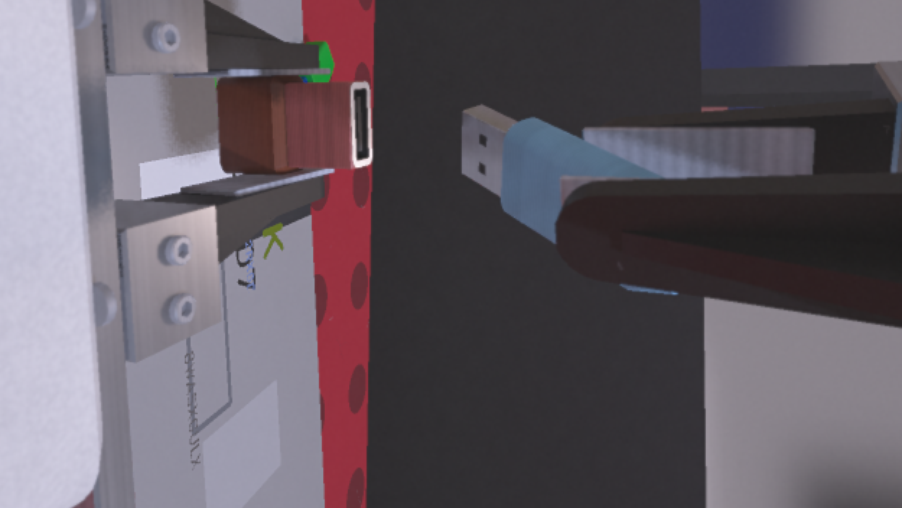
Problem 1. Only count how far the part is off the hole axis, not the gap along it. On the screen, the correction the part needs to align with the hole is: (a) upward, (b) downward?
(a) upward
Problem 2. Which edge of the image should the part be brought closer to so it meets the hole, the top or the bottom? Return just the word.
top
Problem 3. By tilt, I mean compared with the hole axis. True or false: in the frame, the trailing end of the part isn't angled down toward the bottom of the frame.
False
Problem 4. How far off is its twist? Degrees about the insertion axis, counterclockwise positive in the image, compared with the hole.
+17
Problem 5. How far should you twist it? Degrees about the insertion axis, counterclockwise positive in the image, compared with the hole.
-17
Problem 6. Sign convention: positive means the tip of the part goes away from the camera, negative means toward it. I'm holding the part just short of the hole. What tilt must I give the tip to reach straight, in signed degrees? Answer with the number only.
-29
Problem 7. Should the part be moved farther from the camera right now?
No
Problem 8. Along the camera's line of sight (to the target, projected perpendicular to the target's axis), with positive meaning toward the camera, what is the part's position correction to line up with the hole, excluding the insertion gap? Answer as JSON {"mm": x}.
{"mm": 7}
